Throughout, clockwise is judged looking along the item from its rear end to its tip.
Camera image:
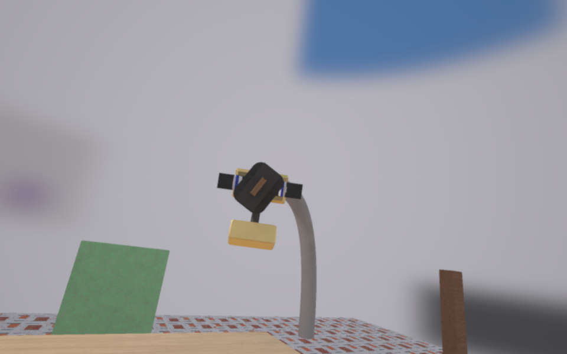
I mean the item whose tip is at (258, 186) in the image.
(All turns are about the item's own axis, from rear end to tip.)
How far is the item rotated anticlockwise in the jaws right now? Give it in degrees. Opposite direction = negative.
+30

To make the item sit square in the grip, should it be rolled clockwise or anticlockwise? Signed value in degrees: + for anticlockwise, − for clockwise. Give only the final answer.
-30
